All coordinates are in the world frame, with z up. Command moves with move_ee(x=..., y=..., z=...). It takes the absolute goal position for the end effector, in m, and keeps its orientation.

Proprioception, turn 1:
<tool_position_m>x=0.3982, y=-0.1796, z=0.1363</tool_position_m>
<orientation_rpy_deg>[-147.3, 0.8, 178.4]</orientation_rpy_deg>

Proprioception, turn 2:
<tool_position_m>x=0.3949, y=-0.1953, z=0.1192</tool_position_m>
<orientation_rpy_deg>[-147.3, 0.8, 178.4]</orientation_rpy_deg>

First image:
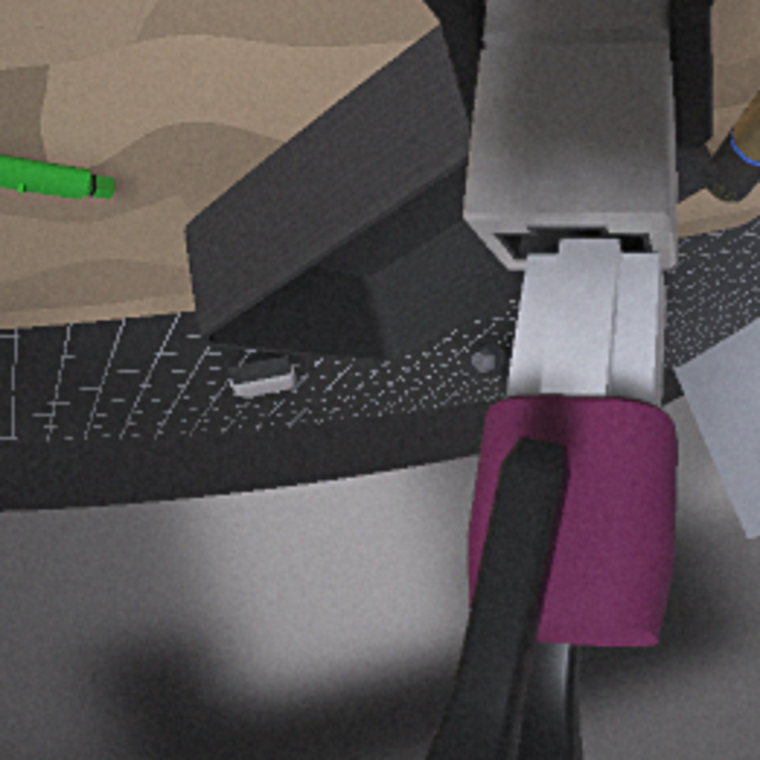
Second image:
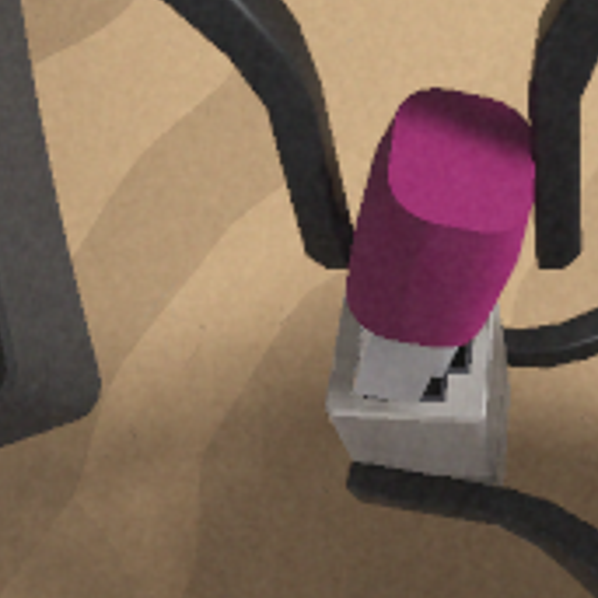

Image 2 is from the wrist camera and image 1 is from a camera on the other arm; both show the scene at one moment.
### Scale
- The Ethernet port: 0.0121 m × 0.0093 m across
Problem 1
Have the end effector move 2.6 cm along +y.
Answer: move_ee(x=0.3949, y=-0.1693, z=0.1192)
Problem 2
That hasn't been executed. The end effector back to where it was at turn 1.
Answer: move_ee(x=0.3982, y=-0.1796, z=0.1363)
